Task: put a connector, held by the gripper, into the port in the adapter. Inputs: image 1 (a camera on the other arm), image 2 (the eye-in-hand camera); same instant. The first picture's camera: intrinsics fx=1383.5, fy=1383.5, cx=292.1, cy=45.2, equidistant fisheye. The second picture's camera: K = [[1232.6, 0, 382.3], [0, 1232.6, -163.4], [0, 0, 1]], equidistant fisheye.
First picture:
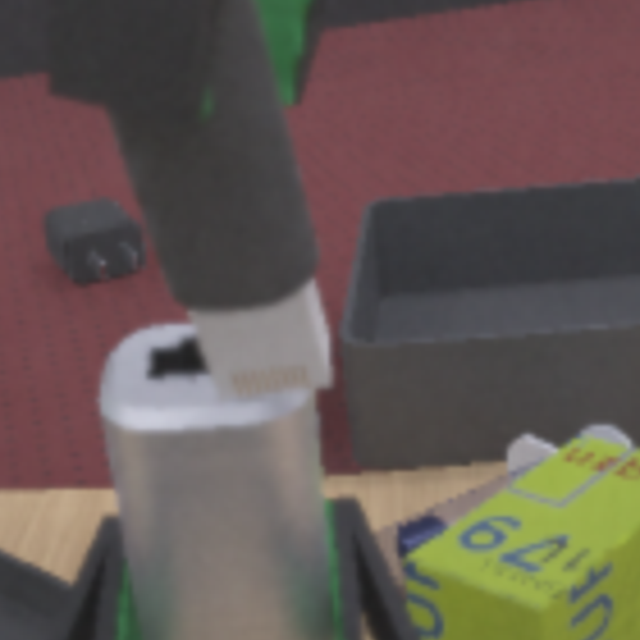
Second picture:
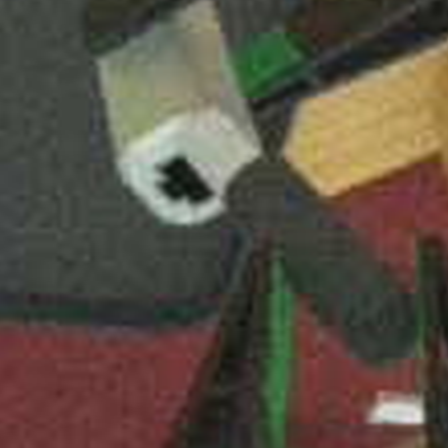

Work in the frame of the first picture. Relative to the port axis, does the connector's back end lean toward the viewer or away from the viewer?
toward
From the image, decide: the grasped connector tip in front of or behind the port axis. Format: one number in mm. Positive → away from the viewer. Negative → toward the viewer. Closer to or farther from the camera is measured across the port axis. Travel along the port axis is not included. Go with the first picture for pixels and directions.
-8.6
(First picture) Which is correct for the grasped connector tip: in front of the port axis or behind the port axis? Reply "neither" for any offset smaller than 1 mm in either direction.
in front
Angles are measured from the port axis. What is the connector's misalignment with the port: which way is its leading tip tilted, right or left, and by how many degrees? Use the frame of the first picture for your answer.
Right, 8 degrees
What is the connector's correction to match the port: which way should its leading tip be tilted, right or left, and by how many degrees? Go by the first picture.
Left, 8 degrees
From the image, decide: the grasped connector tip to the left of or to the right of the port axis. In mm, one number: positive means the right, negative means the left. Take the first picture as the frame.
7.7
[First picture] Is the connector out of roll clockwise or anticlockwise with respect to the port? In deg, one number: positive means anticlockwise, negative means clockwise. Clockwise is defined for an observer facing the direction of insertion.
-4
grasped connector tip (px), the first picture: (275, 371)
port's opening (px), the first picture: (202, 359)
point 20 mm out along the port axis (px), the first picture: (182, 194)
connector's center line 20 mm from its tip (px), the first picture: (232, 231)
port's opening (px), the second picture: (193, 178)
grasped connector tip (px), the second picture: (212, 136)
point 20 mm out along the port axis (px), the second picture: (217, 263)
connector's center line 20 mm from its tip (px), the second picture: (277, 209)
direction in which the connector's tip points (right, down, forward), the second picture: [-0.58, -0.38, 0.72]
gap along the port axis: 2.6 mm
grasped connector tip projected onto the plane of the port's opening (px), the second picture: (209, 126)
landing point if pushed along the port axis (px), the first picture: (277, 392)
